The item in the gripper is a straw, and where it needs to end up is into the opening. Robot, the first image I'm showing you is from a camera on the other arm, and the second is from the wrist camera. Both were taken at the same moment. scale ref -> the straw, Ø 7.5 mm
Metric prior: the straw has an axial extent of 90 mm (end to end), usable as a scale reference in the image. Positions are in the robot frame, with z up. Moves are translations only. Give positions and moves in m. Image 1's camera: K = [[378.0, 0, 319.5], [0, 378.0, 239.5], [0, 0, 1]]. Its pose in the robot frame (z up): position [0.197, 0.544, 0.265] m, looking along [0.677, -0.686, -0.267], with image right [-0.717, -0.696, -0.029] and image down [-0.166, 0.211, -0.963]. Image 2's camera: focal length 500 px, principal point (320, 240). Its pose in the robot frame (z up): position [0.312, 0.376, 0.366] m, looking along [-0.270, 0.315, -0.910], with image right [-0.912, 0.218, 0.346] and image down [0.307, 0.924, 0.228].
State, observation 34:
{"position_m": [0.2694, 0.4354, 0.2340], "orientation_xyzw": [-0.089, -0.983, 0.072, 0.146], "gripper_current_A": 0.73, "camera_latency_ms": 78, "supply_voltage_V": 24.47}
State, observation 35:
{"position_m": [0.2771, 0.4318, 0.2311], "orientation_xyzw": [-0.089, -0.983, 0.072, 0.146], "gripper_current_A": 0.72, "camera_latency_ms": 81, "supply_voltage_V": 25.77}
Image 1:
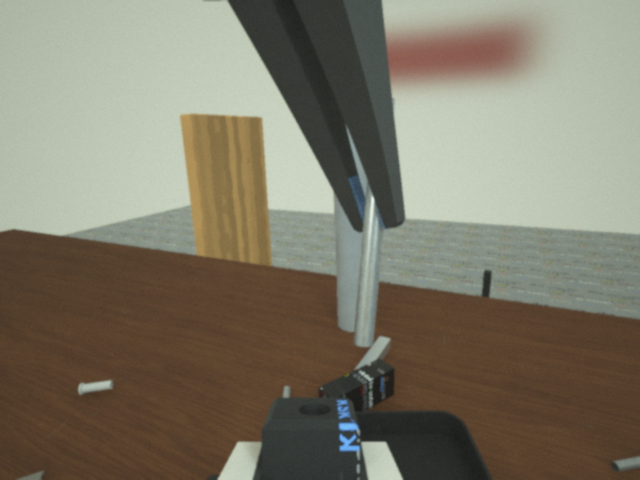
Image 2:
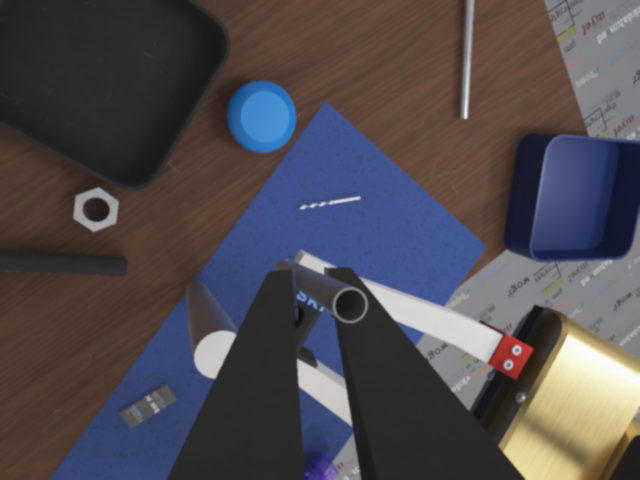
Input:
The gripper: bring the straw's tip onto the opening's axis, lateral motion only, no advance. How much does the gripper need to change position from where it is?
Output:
[0.0041, 0.0214, 0.0051]
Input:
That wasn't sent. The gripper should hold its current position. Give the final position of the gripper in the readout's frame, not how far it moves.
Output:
[0.2771, 0.4318, 0.2311]
